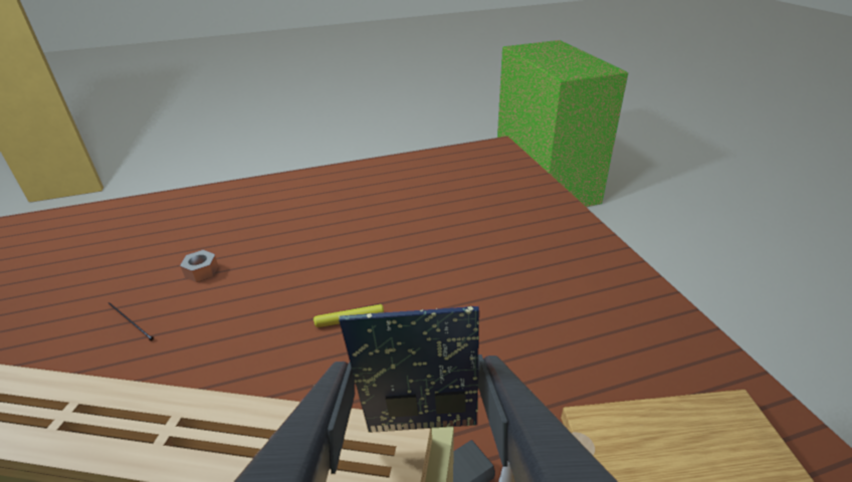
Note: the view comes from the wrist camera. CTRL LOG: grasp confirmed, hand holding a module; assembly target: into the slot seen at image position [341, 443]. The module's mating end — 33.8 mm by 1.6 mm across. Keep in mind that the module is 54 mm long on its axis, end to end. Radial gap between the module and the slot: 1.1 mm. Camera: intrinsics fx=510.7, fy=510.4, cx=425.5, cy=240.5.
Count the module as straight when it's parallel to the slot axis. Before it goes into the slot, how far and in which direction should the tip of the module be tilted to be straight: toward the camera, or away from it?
5° toward the camera

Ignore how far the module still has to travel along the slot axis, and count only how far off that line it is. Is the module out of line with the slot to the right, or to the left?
right

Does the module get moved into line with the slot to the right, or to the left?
left

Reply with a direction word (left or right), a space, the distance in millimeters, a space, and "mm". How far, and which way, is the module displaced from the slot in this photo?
right 26.1 mm

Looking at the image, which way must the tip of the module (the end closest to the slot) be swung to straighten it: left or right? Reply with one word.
left

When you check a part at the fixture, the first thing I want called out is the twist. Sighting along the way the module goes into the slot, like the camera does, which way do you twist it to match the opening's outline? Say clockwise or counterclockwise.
clockwise

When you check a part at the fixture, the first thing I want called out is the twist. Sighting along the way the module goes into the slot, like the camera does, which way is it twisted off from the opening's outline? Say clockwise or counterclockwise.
counterclockwise

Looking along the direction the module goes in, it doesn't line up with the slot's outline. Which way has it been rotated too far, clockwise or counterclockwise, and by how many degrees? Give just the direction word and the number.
counterclockwise 11

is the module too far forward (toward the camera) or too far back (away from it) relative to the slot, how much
too far forward, 5.6 mm

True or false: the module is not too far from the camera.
True

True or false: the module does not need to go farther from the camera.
False
